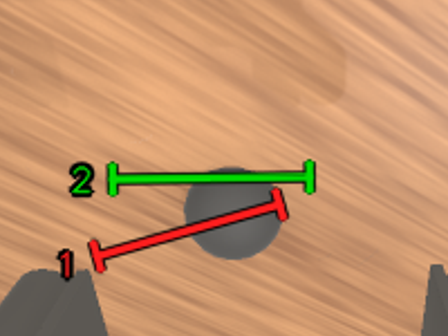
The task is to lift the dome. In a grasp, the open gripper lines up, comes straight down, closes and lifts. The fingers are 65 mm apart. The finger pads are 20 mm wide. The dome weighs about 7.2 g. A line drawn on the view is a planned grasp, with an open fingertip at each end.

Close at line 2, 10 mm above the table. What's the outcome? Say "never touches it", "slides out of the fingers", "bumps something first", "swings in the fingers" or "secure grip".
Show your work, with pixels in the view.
Open fingertips: [112, 179] and [309, 177]
Way in: clear.
The fingers overlap it by 6 mm from their tips.
They meet a corner or a slope.
That's too steep for friction to hold.
Answer: slides out of the fingers
